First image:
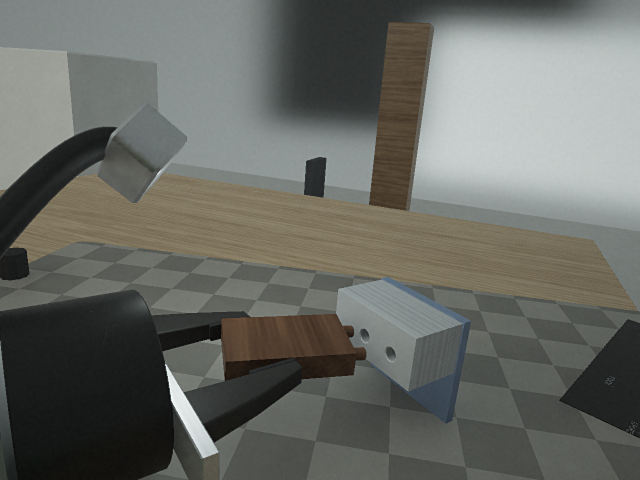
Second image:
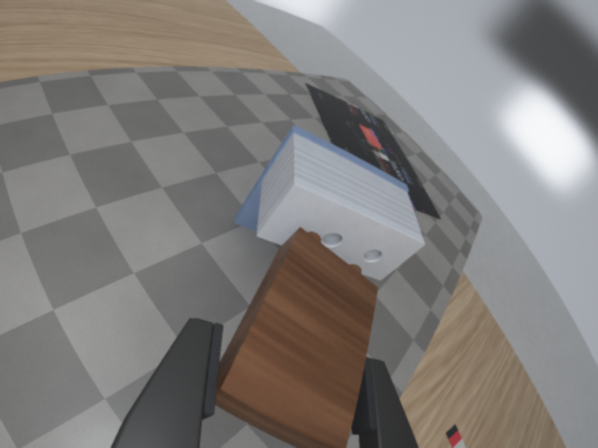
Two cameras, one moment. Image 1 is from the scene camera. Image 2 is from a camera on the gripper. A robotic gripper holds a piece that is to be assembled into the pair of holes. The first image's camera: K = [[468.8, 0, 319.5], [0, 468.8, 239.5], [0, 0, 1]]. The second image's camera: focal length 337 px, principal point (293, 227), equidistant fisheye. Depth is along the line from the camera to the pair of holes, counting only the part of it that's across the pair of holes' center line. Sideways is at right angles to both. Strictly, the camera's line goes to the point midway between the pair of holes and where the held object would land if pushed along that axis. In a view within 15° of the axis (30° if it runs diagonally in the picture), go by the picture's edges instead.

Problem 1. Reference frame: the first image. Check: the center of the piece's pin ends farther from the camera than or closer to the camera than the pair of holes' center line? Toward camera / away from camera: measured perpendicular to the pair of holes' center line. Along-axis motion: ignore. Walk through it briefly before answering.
The first image: tip at (358, 341), pair of holes at (376, 344)
The second image: tip at (334, 253), pair of holes at (353, 248)
Let g be the gap along the axis, d the offset away from the first image's camera, and s the offset downward in the first image
s ≈ -4.0 mm
In the first image it looks 8.4 mm out along the axis: 0.8 g + 0.61 d + 0.01 s = 8.4
In the second image it looks -7.3 mm across the axis (right is positive): -1.0 d - 0.08 s = -7.3
Solving: g = 4.7 mm, d = 7.6 mm
Answer: Farther
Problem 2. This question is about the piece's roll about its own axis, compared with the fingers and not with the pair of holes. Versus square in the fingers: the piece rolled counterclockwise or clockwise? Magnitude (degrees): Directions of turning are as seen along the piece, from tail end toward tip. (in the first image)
Clockwise, 4°
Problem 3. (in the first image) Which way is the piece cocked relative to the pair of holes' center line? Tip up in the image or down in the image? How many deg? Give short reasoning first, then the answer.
Tip at (358, 341)
50 mm back along its center line: (260, 347)
If it were straight, that would be at (271, 368)
The difference has a component of 23.6 px up in the image
At about 2.2 px/mm, that's 23.6 / 2.2 = 10.7 mm
Its tail end leans asin(10.7 / 50) = 12° that way, so its tip points down in the image
Answer: Down, 12°
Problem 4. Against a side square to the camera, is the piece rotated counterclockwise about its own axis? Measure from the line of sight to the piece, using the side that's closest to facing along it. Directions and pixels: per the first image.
No
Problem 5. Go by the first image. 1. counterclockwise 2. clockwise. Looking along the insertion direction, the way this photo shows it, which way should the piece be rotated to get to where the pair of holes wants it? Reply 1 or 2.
1
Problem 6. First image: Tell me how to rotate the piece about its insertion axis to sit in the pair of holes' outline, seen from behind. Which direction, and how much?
Counterclockwise, 4 degrees
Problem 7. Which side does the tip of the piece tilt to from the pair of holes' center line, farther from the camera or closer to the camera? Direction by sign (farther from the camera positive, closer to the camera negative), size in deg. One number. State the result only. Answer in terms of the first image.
-16
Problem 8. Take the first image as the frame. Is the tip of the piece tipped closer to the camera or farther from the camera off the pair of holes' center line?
Closer
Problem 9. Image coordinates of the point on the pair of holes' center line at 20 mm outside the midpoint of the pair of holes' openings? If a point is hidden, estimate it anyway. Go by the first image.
(344, 354)
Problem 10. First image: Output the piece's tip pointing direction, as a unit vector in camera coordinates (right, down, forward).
[0.97, 0.00, 0.26]
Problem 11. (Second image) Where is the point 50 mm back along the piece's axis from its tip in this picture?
(294, 370)
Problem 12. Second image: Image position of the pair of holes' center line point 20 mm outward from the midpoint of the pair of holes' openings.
(359, 292)
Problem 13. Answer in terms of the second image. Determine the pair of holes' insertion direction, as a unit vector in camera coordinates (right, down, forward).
[0.00, -0.73, 0.69]
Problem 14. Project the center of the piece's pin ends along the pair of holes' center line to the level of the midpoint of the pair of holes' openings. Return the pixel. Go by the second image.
(333, 243)
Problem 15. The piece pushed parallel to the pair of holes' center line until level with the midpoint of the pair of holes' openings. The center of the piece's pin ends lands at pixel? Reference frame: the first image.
(365, 339)
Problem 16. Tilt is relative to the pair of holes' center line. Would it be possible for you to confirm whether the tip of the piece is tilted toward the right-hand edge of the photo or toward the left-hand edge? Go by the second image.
It is tilted toward the right-hand edge.
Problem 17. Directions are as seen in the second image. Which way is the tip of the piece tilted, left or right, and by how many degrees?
Right, 15 degrees
